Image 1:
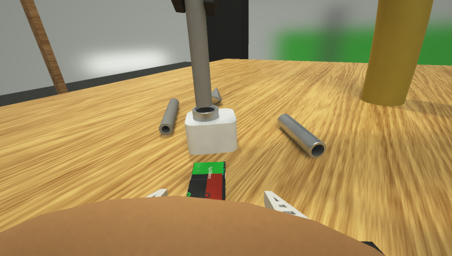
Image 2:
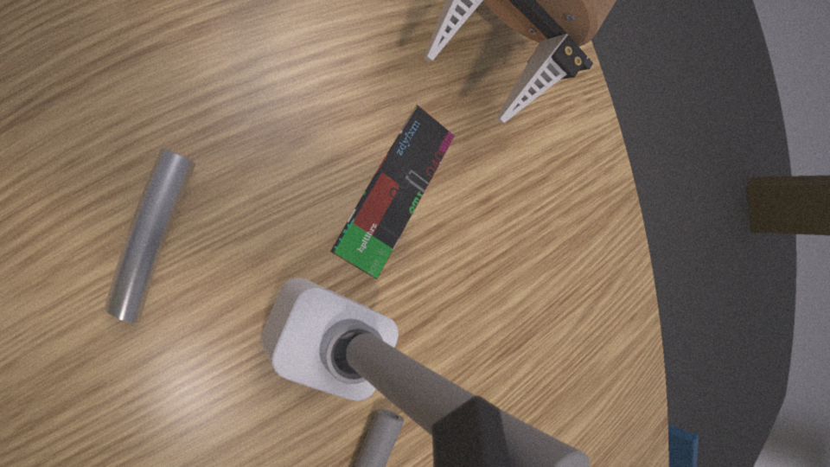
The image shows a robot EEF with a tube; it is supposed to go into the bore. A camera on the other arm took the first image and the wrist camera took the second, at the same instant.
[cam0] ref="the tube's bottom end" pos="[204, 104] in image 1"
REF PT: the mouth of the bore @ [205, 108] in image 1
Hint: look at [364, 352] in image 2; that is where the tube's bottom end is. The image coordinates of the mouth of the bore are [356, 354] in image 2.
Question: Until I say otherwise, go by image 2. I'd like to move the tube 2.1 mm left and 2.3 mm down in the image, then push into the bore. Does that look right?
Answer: Yes. It's already straight, so go ahead.
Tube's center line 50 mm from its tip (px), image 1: [199, 55]
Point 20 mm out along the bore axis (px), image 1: [203, 90]
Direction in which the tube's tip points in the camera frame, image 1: [0.04, 0.91, 0.42]
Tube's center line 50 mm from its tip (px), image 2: [421, 393]
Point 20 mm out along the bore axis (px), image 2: [374, 368]
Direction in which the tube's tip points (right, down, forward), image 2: [-0.48, -0.03, 0.88]
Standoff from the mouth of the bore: 5.2 mm
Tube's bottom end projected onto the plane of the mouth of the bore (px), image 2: [360, 349]
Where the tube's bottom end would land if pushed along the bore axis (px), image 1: [204, 109]

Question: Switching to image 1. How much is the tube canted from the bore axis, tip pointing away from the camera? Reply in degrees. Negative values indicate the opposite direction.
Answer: 0

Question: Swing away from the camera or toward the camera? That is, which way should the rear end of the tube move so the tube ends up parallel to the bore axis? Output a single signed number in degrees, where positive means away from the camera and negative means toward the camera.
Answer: 0
